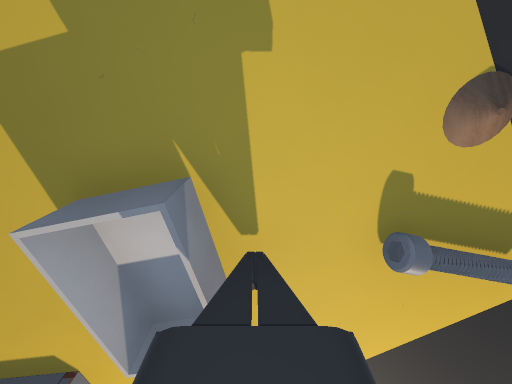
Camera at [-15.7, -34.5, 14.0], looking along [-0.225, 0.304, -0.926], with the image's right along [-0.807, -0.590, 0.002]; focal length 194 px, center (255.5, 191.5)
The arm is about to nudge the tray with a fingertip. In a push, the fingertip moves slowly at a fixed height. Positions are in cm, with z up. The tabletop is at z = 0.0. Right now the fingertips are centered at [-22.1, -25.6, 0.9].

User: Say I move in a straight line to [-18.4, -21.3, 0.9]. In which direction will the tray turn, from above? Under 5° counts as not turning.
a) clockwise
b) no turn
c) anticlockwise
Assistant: b

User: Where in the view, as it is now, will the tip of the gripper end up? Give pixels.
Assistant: [190, 266]

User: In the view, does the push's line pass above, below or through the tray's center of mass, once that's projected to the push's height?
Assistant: Through it
